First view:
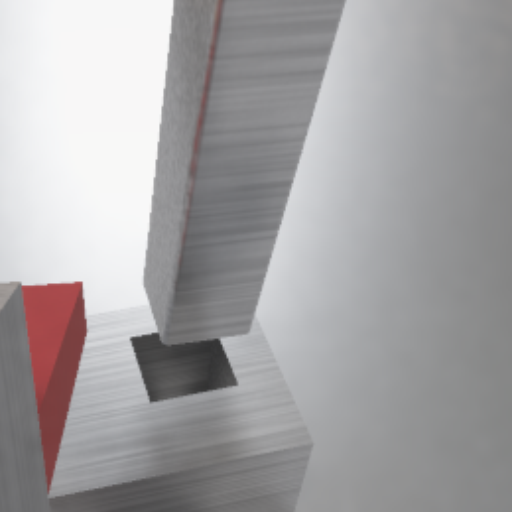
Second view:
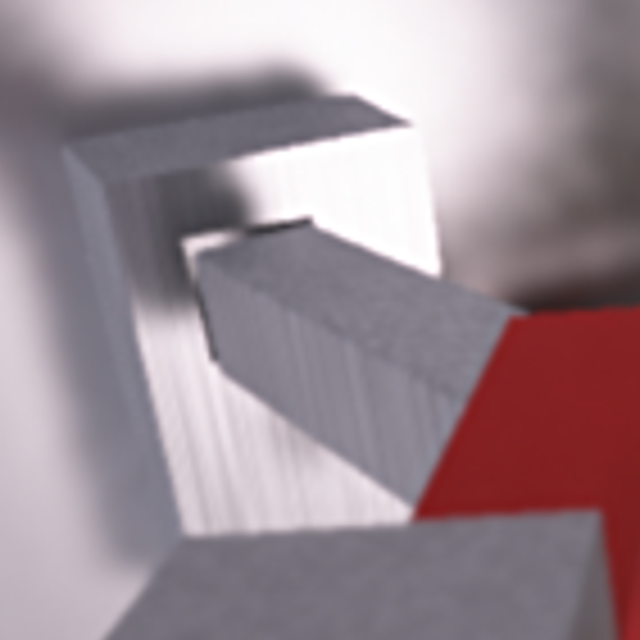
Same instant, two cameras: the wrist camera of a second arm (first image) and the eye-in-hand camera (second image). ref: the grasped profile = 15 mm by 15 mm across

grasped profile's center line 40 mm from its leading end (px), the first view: (239, 79)
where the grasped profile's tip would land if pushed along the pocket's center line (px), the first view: (192, 350)
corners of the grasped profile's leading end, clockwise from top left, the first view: (141, 278), (225, 268), (251, 333), (162, 346)
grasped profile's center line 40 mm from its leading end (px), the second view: (426, 386)
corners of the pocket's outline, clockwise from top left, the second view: (183, 240), (314, 213), (334, 333), (210, 364)
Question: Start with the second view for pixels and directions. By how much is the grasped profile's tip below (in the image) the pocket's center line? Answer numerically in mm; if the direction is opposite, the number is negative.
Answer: -2.3
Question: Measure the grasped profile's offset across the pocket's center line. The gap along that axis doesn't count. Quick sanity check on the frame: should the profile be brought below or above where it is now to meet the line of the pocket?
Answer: Below
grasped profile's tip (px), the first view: (195, 305)
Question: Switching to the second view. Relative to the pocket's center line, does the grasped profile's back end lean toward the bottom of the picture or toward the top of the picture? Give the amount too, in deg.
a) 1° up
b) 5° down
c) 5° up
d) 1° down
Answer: c
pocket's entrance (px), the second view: (262, 288)
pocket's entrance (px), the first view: (182, 360)
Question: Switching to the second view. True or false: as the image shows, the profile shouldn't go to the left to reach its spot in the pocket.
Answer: True
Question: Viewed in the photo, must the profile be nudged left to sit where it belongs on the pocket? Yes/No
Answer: No
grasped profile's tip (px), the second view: (271, 300)
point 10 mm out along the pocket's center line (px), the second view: (288, 313)
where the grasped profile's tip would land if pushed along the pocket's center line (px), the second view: (243, 273)
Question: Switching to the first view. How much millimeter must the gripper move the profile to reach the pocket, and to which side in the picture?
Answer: 1.7 mm to the left
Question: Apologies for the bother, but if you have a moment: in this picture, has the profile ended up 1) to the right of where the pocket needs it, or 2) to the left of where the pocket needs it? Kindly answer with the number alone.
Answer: 1
